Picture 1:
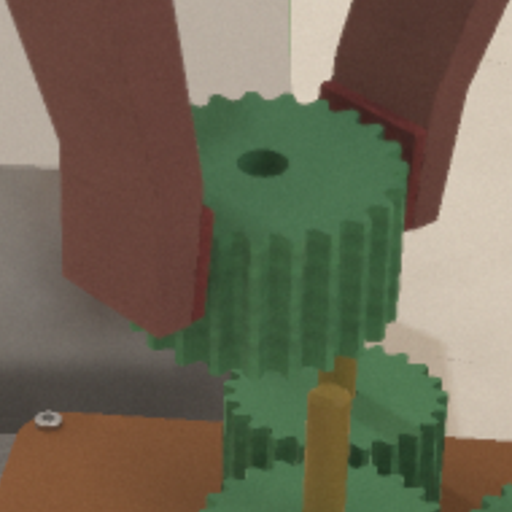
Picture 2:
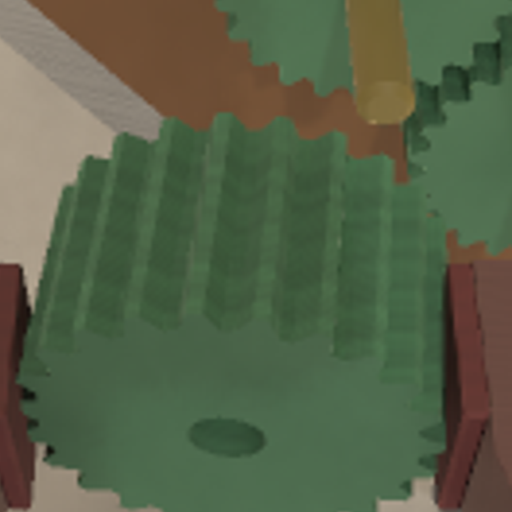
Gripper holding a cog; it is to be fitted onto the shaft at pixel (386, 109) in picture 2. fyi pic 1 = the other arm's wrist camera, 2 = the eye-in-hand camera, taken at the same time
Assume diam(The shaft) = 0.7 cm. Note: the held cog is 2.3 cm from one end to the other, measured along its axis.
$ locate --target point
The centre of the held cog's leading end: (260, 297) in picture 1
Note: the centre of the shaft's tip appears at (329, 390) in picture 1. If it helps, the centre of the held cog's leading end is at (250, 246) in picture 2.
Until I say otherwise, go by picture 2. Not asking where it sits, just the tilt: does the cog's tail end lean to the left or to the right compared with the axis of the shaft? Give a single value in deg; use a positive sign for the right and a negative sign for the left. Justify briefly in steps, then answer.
Leading end at (250, 246)
20 mm back along its center line: (230, 411)
If it were straight, that would be at (252, 401)
The difference has a component of 23.9 px to the left
At about 10.54 px/mm, that's 23.9 / 10.54 = 2.3 mm
Its tail end leans asin(2.3 / 20) = 7° that way, so its leading end points to the right
Final answer: -7
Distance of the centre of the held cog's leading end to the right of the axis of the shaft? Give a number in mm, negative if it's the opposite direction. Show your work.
Leading end at (250, 246), shaft at (386, 109)
Gap along the axis ≈ 21.8 mm
Pushed straight on, it lands at (249, 107)
Its miss has a component of 136.9 px to the left
Scale that way ≈ 8.64 px/mm
Offset = 136.9 / 8.64 = 15.8 mm
Final answer: -15.8
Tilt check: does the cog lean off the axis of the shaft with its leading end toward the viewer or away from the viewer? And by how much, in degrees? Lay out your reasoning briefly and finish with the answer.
If it were straight, the cog would be seen about 48° from end-on
It's seen about 53° from end-on
Its tail end leans 53 - 48 = 5° away from the viewer, so its leading end points toward the viewer
Final answer: Toward, 5°
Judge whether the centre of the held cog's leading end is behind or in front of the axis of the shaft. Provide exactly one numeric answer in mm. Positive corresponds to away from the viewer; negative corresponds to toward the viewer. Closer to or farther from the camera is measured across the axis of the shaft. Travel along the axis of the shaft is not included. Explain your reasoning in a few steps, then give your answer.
Picture 2: leading end at (250, 246), shaft at (386, 109)
Picture 1: leading end at (260, 297), shaft at (329, 390)
Let g be the gap along the axis, d the offset away from picture 2's camera, and s the offset to the right in picture 2
s ≈ -15.8 mm
In picture 2 it looks 12.5 mm out along the axis: 0.67 g + 0.74 d + 0.05 s = 12.5
In picture 1 it looks 13.3 mm out along the axis: 0.87 g - 0.29 d + 0.39 s = 13.3
Solving: g = 21.8 mm, d = -1.8 mm
Final answer: -1.8
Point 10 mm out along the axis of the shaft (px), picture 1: (332, 335)
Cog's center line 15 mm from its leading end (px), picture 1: (262, 211)
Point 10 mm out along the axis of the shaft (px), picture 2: (393, 170)
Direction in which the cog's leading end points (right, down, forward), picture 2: [0.11, -0.68, 0.73]
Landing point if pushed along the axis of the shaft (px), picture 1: (256, 424)
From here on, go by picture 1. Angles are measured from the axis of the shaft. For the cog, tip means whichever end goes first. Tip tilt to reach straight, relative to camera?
8° toward the camera.
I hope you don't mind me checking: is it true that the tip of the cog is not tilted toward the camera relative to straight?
Yes
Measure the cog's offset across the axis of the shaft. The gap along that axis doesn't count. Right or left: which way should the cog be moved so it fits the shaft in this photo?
right
